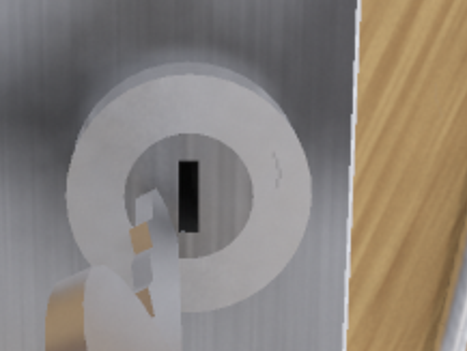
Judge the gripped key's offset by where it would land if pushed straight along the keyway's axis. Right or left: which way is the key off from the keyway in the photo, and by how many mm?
Left, 4 mm
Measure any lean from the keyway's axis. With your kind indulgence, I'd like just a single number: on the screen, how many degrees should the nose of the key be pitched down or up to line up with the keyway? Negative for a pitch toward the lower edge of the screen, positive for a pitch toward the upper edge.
-9°
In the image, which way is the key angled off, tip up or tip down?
Tip up
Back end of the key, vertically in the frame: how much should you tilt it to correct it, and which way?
9°, up
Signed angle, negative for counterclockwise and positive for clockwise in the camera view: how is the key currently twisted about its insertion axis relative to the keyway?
-27°
